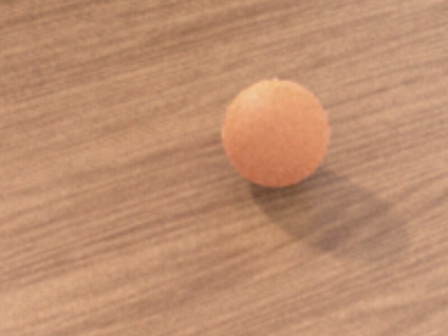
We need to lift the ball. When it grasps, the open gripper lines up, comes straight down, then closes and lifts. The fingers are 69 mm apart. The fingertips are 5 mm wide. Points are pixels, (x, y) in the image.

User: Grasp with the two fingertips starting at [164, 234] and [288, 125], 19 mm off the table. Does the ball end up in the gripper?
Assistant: No
